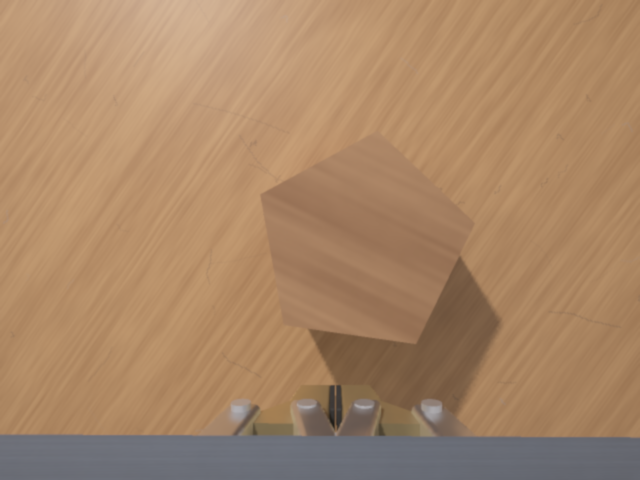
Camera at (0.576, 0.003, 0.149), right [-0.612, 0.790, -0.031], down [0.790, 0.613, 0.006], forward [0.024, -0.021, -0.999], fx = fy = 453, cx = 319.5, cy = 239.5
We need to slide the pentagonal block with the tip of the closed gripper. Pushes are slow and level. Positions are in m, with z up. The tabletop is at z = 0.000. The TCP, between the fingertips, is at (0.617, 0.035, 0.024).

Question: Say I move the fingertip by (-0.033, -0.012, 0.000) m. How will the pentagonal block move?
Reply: It slides, and turns counterclockwise by about 10° (seen from above).

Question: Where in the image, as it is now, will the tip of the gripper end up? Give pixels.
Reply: (375, 304)

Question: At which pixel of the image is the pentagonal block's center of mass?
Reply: (358, 242)

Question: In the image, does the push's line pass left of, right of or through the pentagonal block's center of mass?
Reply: Right of it
